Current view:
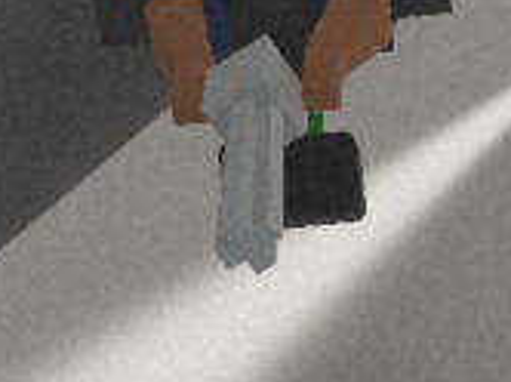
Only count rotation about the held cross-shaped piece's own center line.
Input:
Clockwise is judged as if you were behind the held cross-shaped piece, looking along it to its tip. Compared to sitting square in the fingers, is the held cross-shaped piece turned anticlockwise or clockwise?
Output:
Clockwise
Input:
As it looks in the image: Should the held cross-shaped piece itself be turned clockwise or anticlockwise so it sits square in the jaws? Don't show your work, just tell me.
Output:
Clockwise
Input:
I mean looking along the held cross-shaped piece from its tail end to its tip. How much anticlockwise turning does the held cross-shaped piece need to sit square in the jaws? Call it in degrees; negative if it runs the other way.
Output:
+26
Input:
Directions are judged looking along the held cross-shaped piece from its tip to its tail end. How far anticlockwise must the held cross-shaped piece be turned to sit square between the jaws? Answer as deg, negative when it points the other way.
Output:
-26
